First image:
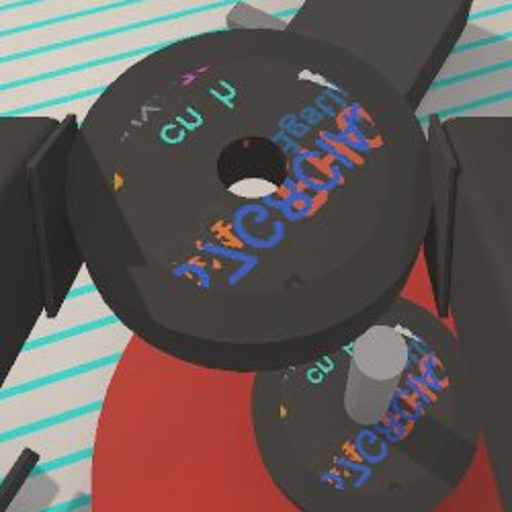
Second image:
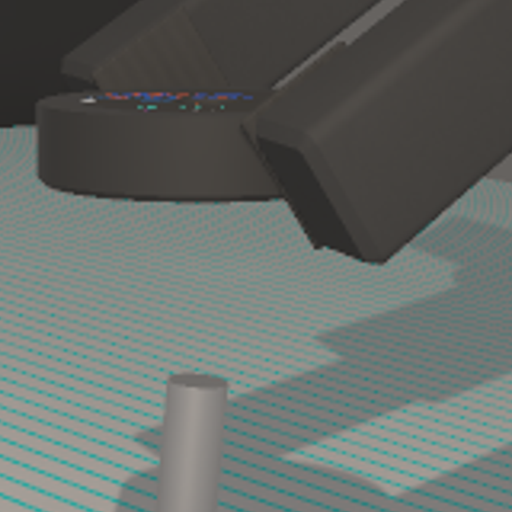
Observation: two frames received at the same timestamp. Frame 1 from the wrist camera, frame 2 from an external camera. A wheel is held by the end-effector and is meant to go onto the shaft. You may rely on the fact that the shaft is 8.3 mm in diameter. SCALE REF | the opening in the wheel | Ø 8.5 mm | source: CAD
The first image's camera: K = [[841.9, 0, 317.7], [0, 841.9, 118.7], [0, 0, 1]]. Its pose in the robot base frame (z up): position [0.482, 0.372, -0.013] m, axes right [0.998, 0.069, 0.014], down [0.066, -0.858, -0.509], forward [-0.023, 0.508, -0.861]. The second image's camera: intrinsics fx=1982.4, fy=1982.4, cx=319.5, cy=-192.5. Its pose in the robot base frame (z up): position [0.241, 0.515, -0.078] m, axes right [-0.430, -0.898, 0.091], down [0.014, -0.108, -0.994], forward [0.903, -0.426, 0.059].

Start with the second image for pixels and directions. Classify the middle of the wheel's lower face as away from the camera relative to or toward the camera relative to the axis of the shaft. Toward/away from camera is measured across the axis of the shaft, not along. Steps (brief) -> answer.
The second image: leading end at (209, 179), shaft at (197, 380)
The first image: leading end at (253, 207), shaft at (380, 352)
Let g be the gap along the axis, d the offset away from the second image's camera, and s the offset to the right in the second image
s ≈ -0.9 mm
In the second image it looks 24.2 mm out along the axis: 0.97 g + 0.22 d = 24.2
In the first image it looks -20.4 mm across the axis (right is positive): 0.99 d - 0.16 s = -20.4
Solving: g = 29.7 mm, d = -20.8 mm
Final answer: toward
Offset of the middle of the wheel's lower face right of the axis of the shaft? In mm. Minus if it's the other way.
-0.9
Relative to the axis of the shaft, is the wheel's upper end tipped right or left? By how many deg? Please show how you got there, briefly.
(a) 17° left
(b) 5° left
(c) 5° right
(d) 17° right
Leading end at (209, 179)
10 mm back along its center line: (210, 99)
If it were straight, that would be at (217, 99)
The difference has a component of 7.2 px left
At about 7.97 px/mm, that's 7.2 / 7.97 = 0.9 mm
Its upper end leans asin(0.9 / 10) = 5° that way, so its leading end points right
Final answer: b
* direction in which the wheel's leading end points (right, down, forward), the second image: [0.00, 1.00, -0.06]
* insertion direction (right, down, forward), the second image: [-0.09, 0.99, -0.06]
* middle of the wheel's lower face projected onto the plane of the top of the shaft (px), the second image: (187, 419)
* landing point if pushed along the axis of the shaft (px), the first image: (263, 285)
